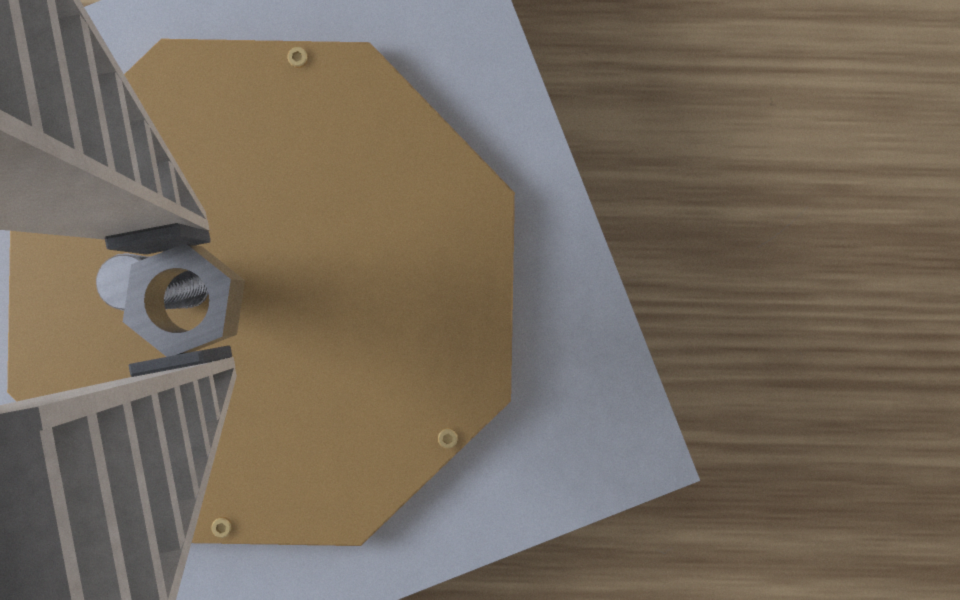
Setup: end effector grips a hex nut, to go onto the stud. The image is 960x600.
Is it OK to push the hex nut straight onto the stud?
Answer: No. Shift the hex nut 2.8 mm toward the top of the picture and 13.3 mm to the far side. Then slide it straight on.
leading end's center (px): [194, 300]
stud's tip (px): [123, 282]
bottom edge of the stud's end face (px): [122, 309]
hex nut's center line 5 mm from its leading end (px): [184, 300]
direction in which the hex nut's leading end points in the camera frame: [0.00, 0.00, 1.00]
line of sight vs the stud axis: 23°
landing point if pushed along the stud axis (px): [199, 300]
